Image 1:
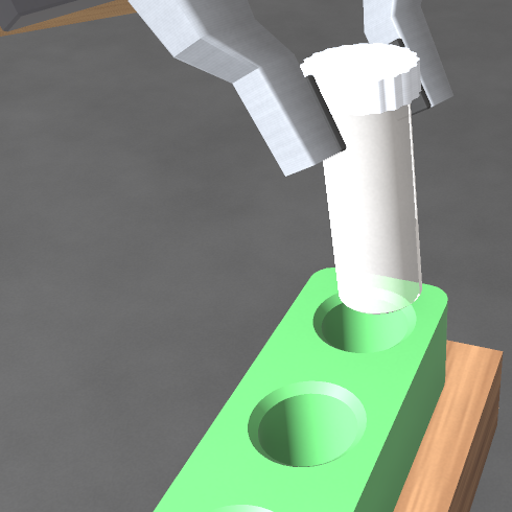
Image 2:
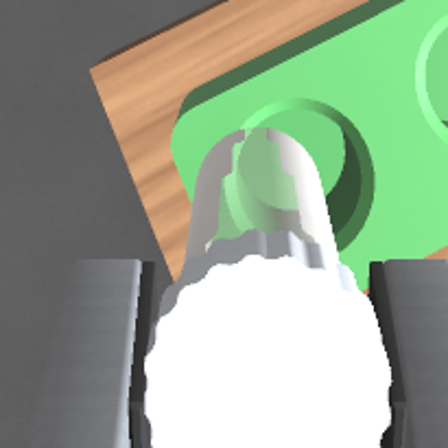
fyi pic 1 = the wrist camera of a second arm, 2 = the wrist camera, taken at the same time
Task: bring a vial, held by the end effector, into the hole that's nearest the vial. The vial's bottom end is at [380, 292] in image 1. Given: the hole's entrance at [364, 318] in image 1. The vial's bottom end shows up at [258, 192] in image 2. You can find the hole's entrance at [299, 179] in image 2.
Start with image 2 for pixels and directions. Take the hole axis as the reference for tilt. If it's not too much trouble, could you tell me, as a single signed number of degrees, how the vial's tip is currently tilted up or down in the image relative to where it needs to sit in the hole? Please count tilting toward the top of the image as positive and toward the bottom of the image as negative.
+6°

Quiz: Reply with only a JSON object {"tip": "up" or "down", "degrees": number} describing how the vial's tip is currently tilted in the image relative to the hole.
{"tip": "up", "degrees": 6}

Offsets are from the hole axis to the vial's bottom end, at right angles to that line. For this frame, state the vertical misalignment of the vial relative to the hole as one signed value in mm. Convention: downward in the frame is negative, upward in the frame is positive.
-1.3 mm

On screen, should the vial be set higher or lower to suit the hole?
higher

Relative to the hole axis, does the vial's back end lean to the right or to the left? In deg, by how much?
1° left
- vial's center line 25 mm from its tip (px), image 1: [372, 204]
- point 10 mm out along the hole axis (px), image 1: [363, 286]
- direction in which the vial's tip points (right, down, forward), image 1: [0.05, 0.86, 0.50]
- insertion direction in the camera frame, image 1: [-0.01, 0.83, 0.56]
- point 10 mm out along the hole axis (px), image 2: [303, 193]
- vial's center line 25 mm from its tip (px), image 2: [260, 253]
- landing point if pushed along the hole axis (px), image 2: [257, 187]
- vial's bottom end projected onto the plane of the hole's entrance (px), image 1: [381, 303]
